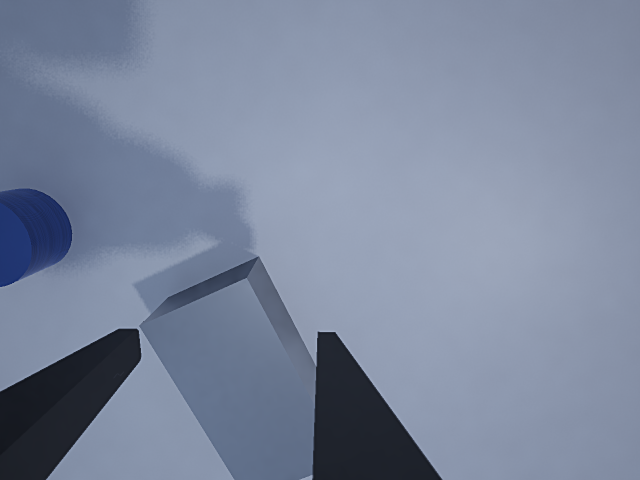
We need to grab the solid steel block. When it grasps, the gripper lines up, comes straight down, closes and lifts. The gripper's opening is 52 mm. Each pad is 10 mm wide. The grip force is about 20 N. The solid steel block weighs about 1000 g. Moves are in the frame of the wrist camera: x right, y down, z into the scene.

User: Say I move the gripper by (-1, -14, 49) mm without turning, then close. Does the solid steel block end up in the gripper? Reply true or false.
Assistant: false

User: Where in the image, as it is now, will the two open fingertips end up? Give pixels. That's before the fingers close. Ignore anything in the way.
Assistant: (191, 279) and (316, 281)

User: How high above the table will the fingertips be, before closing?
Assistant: 16 mm

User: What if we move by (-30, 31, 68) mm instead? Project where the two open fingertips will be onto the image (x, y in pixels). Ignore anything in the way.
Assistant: (140, 371) and (252, 373)

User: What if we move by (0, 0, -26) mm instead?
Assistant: (89, 372) and (316, 376)

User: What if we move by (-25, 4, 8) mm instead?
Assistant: (72, 348) and (237, 351)

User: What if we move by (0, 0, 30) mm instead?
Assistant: (177, 322) and (317, 324)

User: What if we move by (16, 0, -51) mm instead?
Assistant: (97, 423) and (412, 429)

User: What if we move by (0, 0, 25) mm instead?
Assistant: (171, 325) and (317, 327)
